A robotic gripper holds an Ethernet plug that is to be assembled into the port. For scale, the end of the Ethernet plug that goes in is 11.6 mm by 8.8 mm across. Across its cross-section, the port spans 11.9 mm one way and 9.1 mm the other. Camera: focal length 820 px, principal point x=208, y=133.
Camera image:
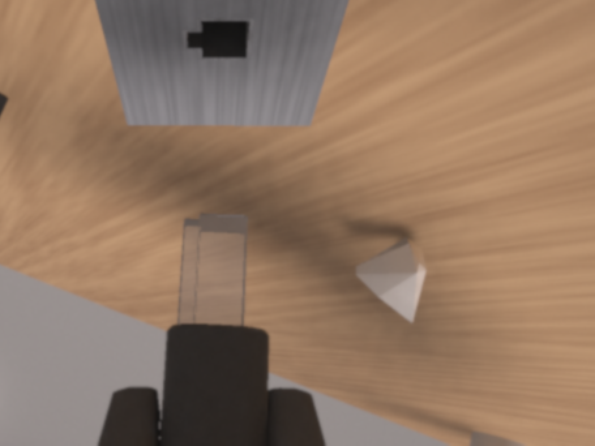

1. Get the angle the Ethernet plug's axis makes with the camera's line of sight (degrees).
76 deg

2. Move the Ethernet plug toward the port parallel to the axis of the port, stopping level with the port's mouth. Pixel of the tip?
x=223, y=55

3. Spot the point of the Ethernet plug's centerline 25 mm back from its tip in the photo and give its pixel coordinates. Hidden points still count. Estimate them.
x=214, y=408

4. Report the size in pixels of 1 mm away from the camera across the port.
3.1

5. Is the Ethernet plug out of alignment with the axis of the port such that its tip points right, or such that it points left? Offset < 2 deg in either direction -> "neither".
Right

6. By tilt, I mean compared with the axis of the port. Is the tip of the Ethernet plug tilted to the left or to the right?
The tip is tilted to the right.

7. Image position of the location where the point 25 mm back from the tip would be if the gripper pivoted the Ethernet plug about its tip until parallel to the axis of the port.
x=222, y=408

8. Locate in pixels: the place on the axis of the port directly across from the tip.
x=224, y=214

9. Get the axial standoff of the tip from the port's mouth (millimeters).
26.7 mm

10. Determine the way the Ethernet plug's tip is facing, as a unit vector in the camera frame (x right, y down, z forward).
[0.05, -0.94, 0.34]

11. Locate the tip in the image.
x=223, y=224

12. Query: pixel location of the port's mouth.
x=224, y=40

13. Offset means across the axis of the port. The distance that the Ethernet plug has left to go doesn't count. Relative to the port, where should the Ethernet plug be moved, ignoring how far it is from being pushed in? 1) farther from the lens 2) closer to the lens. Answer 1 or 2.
2

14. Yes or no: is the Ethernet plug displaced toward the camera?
No

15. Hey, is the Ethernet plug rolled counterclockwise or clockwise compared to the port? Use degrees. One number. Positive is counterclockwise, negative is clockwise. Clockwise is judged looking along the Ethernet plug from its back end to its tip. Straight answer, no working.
0

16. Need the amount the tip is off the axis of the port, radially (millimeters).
5.2 mm
